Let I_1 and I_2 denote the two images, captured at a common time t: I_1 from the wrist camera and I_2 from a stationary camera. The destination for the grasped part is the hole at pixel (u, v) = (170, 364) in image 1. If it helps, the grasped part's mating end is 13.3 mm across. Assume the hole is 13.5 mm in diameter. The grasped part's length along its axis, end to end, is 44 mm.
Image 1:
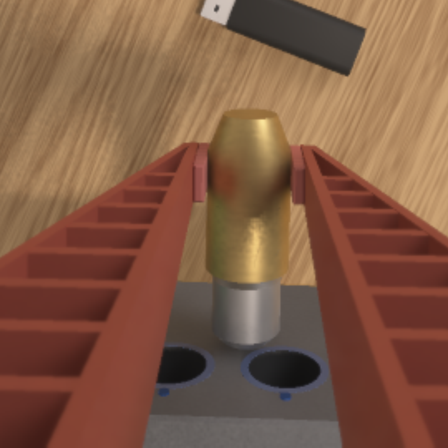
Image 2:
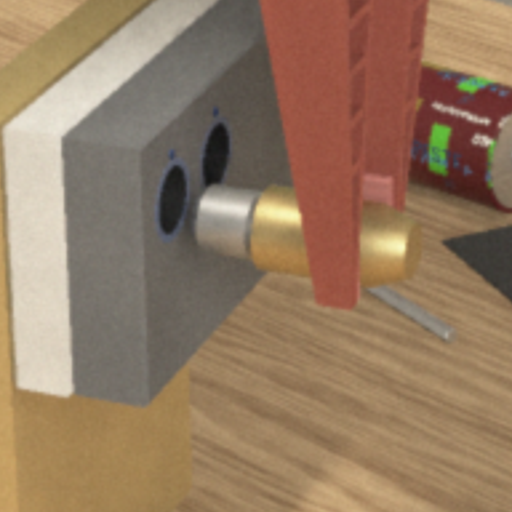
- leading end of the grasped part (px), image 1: (245, 337)
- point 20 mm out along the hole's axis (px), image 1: (173, 257)
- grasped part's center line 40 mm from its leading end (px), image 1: (250, 132)
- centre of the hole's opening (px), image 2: (215, 156)
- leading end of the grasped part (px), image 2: (200, 216)
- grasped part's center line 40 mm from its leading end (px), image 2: (395, 248)
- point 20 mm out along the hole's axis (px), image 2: (310, 171)
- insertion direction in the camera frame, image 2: [-0.91, -0.11, 0.40]
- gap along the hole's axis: 2.3 mm
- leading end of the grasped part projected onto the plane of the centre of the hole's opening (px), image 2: (189, 215)
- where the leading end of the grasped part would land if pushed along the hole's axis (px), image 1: (245, 349)
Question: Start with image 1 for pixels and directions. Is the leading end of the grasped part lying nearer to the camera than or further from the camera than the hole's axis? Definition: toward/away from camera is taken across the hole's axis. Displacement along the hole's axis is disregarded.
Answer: further
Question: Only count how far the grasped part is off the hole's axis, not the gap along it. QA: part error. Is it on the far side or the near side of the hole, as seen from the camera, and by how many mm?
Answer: Far side, 5.6 mm
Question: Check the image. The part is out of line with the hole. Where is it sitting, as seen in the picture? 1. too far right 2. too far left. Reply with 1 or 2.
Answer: 1
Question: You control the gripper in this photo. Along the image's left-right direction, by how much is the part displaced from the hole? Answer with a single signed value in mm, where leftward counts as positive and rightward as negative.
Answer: -14.1 mm
